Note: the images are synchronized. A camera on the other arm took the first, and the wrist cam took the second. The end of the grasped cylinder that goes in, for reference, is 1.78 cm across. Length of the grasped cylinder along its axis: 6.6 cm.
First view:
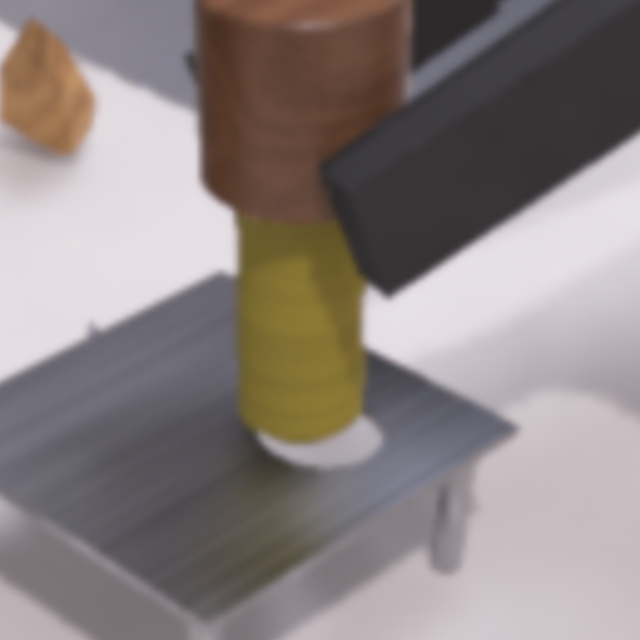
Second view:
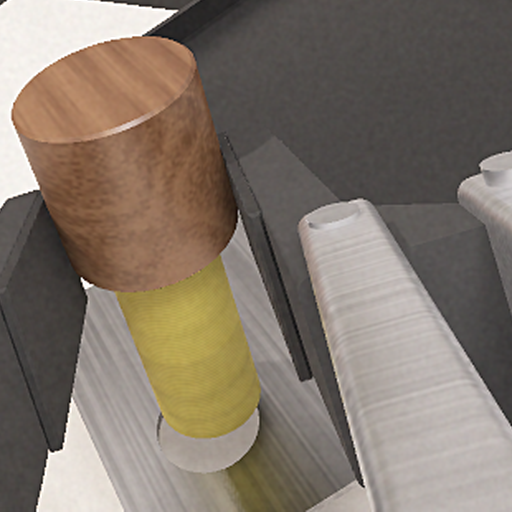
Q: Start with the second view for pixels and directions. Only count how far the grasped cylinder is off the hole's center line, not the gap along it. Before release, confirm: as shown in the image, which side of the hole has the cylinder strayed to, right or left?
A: Right
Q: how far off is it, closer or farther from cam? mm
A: farther, 2.2 mm
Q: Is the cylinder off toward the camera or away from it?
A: away
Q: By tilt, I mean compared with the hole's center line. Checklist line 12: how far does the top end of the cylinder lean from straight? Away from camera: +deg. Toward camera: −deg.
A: 4°
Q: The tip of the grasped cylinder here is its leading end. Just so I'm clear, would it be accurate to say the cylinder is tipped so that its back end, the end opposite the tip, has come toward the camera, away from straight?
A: No
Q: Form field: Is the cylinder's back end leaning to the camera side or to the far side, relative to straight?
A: The back end leans 4° to the far side.
